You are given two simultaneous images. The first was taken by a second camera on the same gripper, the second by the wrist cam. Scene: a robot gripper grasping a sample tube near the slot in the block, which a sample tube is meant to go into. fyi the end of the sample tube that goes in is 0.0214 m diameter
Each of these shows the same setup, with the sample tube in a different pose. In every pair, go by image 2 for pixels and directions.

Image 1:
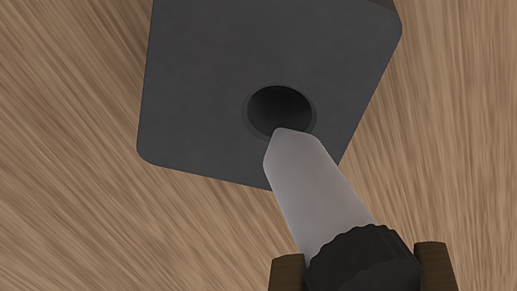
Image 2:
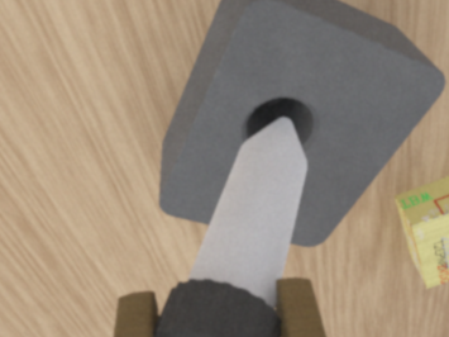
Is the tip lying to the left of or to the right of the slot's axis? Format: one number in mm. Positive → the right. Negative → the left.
1.9
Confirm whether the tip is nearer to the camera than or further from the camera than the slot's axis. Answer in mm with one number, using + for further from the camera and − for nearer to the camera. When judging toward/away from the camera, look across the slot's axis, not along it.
-5.1
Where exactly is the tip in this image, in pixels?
[284, 123]
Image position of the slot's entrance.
[280, 130]
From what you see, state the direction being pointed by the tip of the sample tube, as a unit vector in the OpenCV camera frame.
[0.26, -0.66, 0.70]

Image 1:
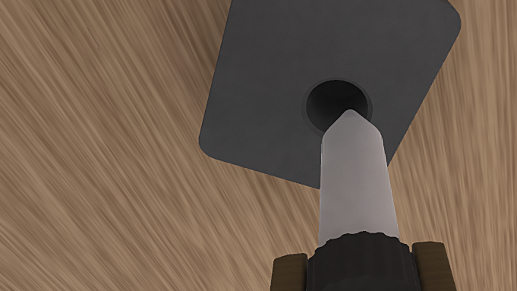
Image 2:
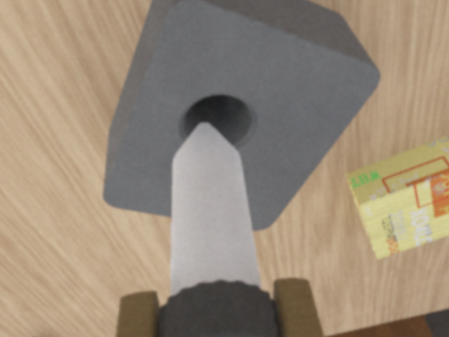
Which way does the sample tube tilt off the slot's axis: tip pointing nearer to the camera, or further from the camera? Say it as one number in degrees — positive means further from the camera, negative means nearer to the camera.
3.9
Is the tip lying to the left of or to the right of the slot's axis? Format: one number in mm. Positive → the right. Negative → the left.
-5.0
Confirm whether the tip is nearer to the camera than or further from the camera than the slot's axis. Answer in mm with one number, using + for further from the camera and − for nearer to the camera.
-1.6
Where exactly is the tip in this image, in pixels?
[204, 128]
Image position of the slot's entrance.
[218, 126]
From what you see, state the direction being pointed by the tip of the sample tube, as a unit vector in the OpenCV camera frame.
[-0.10, -0.64, 0.76]
